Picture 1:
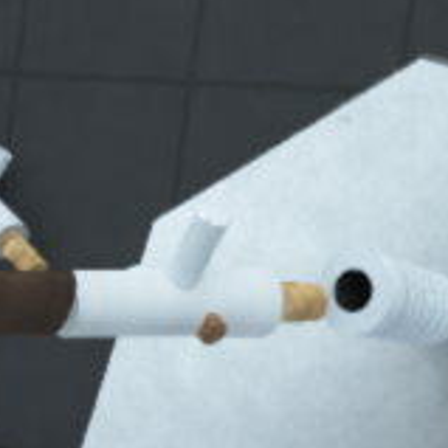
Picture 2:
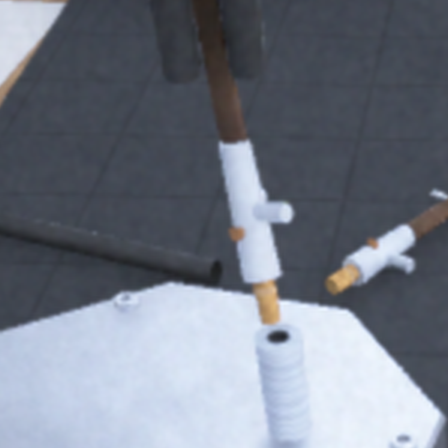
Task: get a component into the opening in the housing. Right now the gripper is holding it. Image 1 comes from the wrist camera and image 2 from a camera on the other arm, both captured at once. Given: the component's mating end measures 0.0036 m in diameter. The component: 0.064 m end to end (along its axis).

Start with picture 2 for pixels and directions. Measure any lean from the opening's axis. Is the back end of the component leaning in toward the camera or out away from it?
away

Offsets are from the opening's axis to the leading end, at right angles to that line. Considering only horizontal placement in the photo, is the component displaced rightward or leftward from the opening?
It's displaced leftward.

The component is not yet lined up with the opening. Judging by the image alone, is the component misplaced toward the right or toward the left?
Toward the left

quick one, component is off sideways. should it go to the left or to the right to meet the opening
to the right

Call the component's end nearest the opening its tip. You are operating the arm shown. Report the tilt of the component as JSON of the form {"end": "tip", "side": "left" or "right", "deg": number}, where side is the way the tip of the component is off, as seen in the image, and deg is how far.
{"end": "tip", "side": "right", "deg": 4}

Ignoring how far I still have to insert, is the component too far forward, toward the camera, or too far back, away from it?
It's too far back.

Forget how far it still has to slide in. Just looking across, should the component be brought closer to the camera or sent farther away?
closer

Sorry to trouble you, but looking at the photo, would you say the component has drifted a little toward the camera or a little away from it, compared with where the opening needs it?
away
